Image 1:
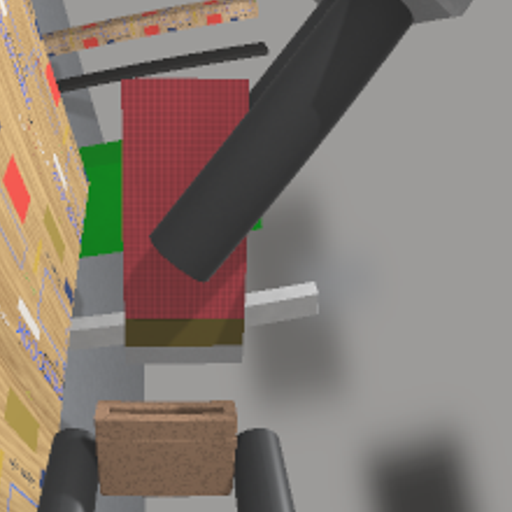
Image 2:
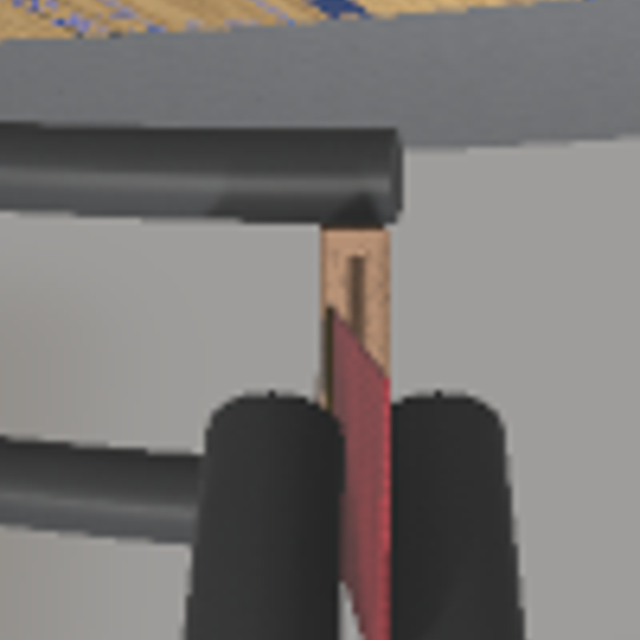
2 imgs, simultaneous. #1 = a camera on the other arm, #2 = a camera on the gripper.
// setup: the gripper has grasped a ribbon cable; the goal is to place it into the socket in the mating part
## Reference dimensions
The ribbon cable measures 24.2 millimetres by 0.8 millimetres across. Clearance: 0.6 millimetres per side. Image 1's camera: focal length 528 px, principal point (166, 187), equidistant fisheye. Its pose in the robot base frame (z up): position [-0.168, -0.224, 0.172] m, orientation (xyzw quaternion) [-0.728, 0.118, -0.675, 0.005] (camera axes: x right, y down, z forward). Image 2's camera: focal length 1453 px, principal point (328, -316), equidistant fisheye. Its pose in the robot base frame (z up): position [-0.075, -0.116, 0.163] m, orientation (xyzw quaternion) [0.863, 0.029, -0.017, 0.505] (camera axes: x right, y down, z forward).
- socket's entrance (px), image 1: (166, 410)
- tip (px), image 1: (184, 363)
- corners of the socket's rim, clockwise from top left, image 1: (109, 407), (222, 407), (223, 412), (109, 412)
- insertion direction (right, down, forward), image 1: [0.00, 0.99, 0.17]
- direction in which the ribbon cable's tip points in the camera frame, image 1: [0.00, 0.99, 0.12]
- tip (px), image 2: (328, 411)
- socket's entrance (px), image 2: (356, 360)
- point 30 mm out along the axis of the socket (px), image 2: (369, 401)
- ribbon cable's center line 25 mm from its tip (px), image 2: (347, 456)
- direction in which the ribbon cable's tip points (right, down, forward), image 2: [-0.07, 0.32, 0.94]
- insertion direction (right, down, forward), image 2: [-0.02, 0.33, 0.95]
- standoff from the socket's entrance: 14.5 mm
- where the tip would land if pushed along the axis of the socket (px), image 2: (325, 391)
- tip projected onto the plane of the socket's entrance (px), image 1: (183, 419)
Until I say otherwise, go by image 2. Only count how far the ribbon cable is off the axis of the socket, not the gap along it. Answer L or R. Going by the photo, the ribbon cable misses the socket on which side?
L
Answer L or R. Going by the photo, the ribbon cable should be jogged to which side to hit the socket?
R
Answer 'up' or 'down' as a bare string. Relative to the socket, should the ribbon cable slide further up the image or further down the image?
up
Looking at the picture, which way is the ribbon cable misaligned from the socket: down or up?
Down
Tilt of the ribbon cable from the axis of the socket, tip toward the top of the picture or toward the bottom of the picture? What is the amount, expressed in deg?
0°
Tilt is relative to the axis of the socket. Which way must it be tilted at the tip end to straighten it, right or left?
right
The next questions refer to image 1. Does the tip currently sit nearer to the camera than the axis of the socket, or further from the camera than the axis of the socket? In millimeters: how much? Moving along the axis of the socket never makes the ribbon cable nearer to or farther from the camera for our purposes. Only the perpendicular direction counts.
3.6 mm nearer
